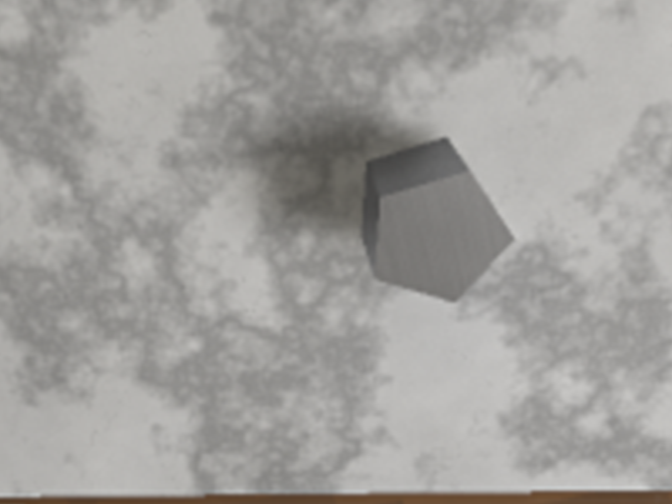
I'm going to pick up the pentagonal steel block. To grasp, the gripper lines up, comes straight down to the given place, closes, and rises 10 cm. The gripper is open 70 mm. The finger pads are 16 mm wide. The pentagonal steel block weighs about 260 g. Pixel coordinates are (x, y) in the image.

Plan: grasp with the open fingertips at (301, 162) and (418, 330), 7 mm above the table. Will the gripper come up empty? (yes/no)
yes
